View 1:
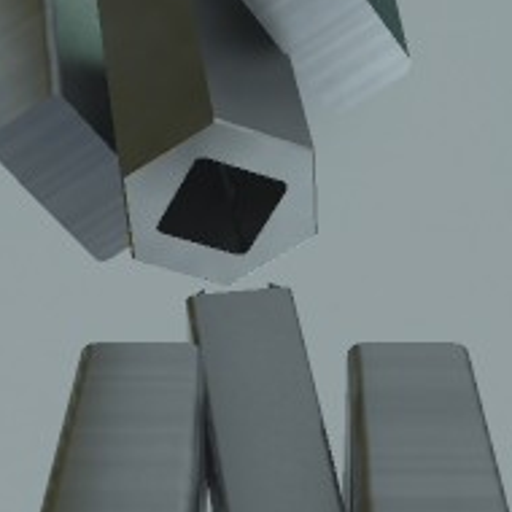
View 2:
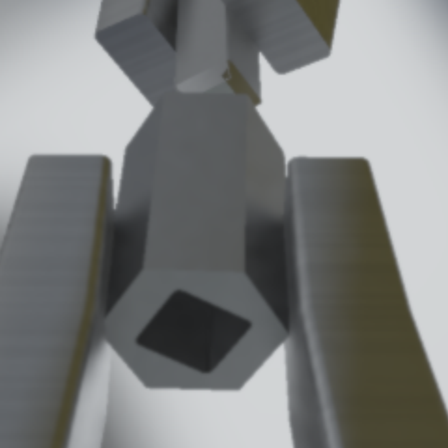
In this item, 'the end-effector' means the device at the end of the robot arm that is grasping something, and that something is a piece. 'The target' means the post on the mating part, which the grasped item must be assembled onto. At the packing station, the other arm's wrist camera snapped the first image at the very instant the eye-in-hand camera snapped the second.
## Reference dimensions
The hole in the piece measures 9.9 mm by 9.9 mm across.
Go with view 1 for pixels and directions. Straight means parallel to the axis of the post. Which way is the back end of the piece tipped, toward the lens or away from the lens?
Toward the lens

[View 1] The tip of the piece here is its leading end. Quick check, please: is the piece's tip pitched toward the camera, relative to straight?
No

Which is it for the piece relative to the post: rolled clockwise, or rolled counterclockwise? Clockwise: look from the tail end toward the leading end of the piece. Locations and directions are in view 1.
counterclockwise

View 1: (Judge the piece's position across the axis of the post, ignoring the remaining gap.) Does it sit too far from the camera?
No.

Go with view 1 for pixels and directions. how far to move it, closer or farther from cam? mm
farther, 3.0 mm

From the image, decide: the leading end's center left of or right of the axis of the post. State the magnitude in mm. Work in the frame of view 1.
0.7 mm right

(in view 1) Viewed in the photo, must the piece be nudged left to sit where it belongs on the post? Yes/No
Yes
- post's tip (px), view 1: (237, 318)
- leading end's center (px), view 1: (222, 207)
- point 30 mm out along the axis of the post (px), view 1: (200, 136)
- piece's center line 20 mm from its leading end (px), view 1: (197, 84)
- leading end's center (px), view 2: (205, 149)
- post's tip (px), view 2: (218, 103)
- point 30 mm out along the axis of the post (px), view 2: (219, 253)
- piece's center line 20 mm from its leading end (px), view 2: (198, 249)
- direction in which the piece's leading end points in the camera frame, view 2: [0.01, -0.59, 0.80]
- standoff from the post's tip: 13.0 mm
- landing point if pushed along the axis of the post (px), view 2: (205, 89)
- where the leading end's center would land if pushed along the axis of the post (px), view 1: (239, 292)

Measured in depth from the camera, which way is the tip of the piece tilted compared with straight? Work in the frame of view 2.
Away from the camera

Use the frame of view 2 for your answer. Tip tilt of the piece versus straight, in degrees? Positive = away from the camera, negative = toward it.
+4°

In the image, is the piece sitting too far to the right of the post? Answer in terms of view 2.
No

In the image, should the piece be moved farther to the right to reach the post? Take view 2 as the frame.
Yes

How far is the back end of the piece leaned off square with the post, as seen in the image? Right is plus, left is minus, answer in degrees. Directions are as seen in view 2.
-2°

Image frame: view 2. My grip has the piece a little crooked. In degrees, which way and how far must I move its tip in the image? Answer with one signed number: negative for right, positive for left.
2°
